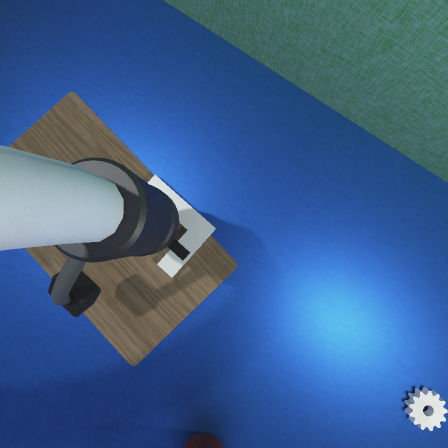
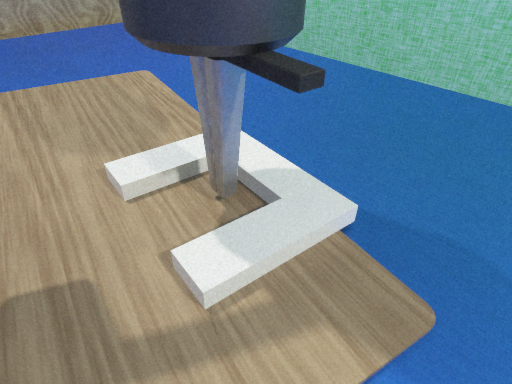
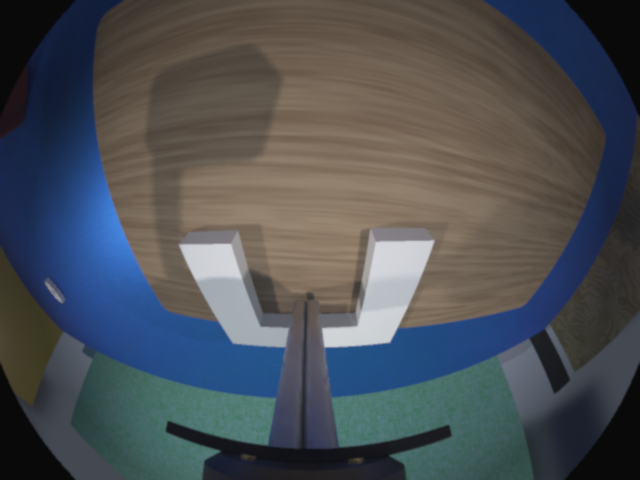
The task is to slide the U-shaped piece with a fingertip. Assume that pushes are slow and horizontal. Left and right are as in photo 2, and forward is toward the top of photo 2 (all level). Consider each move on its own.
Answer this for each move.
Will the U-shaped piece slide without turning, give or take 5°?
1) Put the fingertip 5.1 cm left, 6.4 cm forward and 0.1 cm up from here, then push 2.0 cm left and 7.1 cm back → No
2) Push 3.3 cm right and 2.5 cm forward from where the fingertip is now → Yes
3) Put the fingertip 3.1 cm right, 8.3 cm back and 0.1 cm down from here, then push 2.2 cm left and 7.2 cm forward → Yes
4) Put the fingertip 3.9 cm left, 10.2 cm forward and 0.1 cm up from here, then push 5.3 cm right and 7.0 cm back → No
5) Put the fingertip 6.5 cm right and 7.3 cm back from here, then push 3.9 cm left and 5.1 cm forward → Yes
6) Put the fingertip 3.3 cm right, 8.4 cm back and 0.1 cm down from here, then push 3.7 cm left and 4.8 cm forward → No
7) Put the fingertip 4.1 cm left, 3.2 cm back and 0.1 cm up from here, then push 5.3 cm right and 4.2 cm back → No
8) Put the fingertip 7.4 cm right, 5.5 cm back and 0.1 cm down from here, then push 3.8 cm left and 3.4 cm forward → Yes
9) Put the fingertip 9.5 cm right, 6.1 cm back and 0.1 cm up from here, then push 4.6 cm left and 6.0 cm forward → No
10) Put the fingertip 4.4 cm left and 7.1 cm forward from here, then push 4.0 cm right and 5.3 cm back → Yes
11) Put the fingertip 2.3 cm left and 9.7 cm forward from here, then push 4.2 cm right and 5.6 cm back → No
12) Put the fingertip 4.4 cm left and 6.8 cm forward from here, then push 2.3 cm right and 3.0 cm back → Yes
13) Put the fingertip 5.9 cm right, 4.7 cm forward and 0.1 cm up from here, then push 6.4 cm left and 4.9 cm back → Yes
